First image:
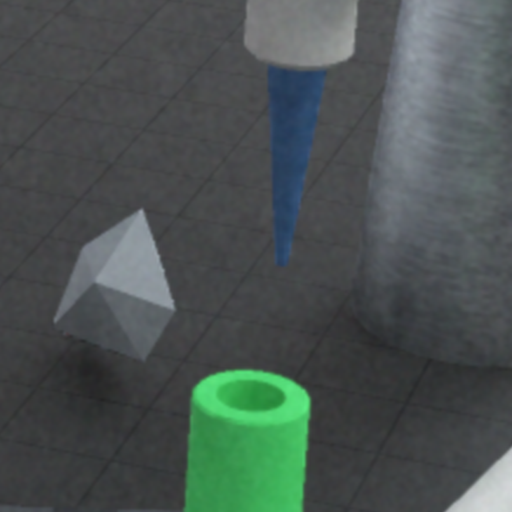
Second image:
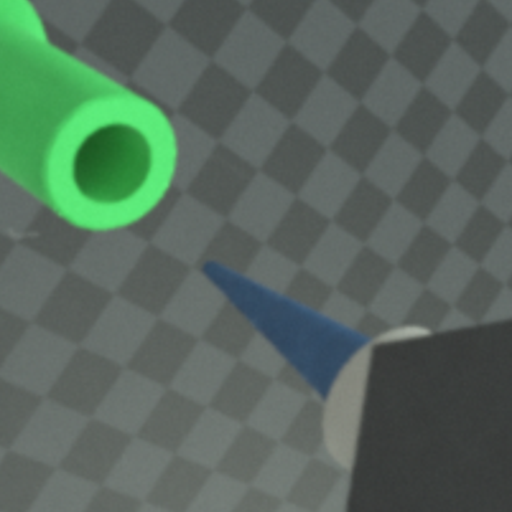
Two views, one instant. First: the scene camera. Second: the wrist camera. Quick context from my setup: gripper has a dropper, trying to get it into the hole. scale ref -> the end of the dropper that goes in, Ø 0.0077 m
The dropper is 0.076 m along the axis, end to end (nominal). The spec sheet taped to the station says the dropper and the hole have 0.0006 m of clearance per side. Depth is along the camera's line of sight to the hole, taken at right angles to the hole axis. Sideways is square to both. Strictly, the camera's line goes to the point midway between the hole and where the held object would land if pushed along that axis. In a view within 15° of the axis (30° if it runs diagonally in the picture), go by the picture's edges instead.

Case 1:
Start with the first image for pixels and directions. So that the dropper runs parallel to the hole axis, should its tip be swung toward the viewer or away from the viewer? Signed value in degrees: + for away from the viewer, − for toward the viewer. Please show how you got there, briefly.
If it were straight, the dropper would be seen about 66° from end-on
It's seen about 66° from end-on
Its tail end leans 66 - 66 = 0°
Answer: 0
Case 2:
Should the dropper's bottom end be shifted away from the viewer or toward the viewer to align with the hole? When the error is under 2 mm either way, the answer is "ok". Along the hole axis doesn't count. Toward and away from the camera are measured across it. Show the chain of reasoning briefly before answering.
The first image: tip at [281, 263], hole at [250, 395]
The second image: tip at [209, 267], hole at [112, 164]
Let g be the gap along the axis, d the offset away from the first image's camera, and s the offset to the right in the first image
s ≈ 2.7 mm
In the first image it looks 16.2 mm out along the axis: 0.9 g + 0.44 d = 16.2
In the second image it looks 3.2 mm across the axis (down is positive): -1.0 d + 0.09 s = 3.2
Solving: g = 19.4 mm, d = -3.0 mm
Answer: Away
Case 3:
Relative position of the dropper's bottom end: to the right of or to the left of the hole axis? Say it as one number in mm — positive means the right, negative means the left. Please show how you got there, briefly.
Tip at [281, 263], hole at [250, 395]
Gap along the axis ≈ 19.5 mm
Pushed straight in, it lands at [271, 407]
Its miss has a component of 21.1 px to the right
Scale that way ≈ 7.91 px/mm
Offset = 21.1 / 7.91 = 2.7 mm
Answer: 2.7
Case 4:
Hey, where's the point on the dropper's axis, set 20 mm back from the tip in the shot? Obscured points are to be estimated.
[293, 113]
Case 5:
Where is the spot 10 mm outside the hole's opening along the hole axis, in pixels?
[255, 322]
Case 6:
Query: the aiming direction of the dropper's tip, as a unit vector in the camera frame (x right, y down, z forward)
[-0.07, 0.97, 0.25]
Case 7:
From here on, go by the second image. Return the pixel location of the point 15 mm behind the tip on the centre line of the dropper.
[296, 331]
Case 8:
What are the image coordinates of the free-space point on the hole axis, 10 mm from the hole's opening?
[161, 196]
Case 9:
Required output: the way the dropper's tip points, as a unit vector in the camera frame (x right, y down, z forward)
[-0.68, -0.40, 0.62]
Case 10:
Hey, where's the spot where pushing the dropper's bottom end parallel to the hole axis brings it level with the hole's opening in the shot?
[111, 199]
